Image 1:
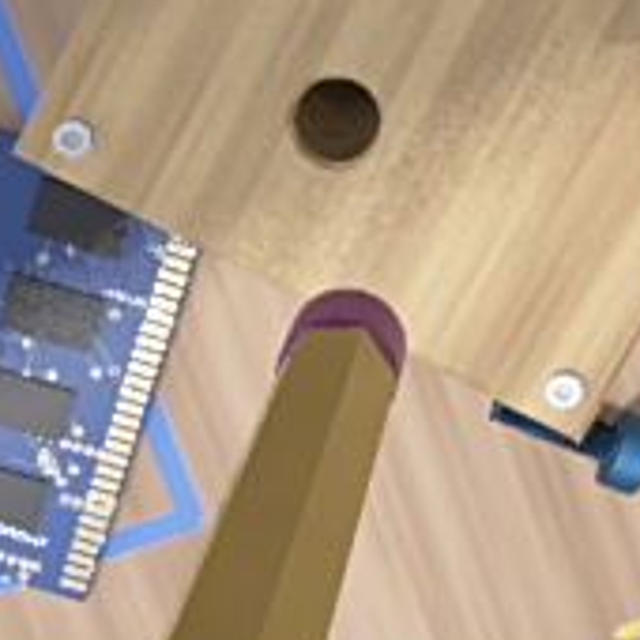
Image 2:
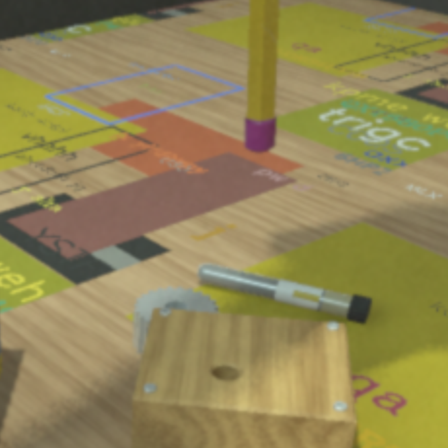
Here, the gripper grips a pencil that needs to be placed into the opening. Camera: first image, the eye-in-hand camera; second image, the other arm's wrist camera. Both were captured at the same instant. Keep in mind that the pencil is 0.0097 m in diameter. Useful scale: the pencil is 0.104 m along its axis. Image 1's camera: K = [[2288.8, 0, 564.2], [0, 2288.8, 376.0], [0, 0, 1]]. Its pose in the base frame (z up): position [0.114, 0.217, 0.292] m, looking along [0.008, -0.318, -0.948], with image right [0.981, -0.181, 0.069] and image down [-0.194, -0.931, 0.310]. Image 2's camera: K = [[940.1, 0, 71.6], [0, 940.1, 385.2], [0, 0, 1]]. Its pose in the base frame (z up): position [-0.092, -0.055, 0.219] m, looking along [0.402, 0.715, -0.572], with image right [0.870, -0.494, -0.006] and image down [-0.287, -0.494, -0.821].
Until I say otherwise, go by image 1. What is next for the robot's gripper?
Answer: Swing the pencil's back end 5° right, pivoting on its leading end. Shift the pencil 3.0 mm left and 0.9 mm up in the image. Then slide it straight in.
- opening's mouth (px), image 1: (337, 121)
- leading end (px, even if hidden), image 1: (349, 341)
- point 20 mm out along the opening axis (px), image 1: (333, 158)
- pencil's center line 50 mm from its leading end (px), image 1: (265, 578)
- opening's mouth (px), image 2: (226, 371)
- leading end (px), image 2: (259, 147)
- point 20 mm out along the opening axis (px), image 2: (231, 324)
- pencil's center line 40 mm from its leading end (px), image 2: (264, 15)
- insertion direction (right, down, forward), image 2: [0.01, 0.82, 0.57]
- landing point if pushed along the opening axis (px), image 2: (234, 371)
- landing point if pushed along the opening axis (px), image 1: (363, 128)

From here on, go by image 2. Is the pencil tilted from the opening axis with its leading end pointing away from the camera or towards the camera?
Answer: away

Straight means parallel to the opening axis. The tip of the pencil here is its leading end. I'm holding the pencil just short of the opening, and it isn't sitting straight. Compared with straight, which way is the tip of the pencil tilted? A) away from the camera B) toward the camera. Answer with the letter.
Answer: A
